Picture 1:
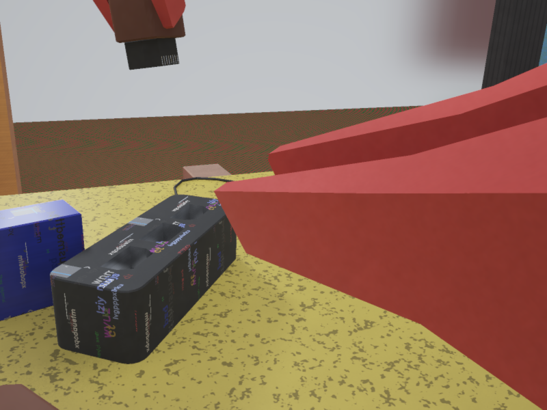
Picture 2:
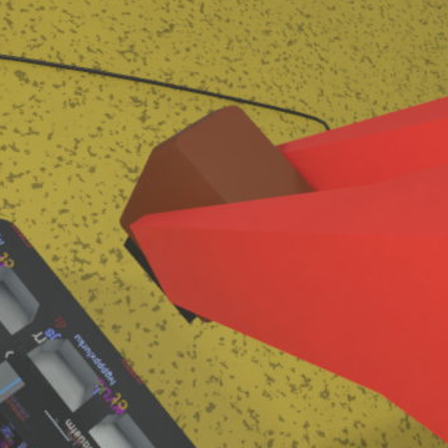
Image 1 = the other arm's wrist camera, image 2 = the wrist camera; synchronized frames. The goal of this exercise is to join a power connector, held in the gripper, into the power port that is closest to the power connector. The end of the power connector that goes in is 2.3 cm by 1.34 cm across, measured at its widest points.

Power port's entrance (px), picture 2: (66, 370)
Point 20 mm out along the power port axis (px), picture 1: (162, 194)
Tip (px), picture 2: (177, 268)
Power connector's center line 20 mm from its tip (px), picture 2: (204, 232)
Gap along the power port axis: 80 mm
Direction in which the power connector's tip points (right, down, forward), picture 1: [0.11, 0.95, 0.28]
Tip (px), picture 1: (157, 66)
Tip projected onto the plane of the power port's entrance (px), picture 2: (78, 376)
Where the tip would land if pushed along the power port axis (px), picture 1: (163, 236)
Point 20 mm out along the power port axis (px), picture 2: (84, 348)
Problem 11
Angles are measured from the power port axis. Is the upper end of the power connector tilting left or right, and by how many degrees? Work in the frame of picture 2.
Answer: Left, 6.9 degrees
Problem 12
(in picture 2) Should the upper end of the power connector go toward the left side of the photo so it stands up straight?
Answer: No
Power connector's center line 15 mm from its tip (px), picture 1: (150, 30)
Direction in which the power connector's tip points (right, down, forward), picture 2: [-0.32, 0.41, 0.86]
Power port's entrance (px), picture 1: (163, 232)
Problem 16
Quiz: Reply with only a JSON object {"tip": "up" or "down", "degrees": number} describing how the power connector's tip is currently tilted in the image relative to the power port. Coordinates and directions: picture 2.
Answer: {"tip": "up", "degrees": 6.1}
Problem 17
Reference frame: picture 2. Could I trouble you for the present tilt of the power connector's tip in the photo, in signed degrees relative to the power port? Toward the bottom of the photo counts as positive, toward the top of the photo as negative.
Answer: -6.1°
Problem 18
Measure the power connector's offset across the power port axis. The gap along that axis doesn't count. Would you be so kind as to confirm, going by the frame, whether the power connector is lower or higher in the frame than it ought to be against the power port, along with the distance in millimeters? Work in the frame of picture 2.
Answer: Lower, 2 mm
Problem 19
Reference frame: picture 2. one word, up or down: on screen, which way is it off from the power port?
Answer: down
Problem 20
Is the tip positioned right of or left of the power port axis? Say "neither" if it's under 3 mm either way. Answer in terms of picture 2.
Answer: Right
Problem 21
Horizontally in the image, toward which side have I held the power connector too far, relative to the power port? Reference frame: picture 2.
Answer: The right.
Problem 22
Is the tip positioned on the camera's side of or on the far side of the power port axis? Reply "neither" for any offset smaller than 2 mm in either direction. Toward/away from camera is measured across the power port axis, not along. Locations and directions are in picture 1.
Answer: Camera's side
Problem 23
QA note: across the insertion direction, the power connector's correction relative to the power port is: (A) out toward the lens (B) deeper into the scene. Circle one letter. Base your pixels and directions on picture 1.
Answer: B
